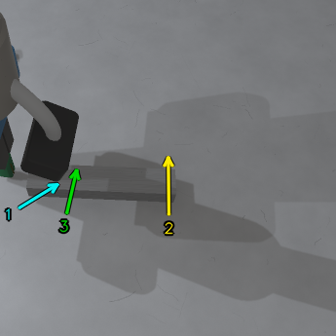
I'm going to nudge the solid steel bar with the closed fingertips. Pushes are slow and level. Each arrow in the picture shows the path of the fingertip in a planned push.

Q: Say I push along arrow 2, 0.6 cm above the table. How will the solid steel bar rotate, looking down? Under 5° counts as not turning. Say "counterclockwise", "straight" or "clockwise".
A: counterclockwise
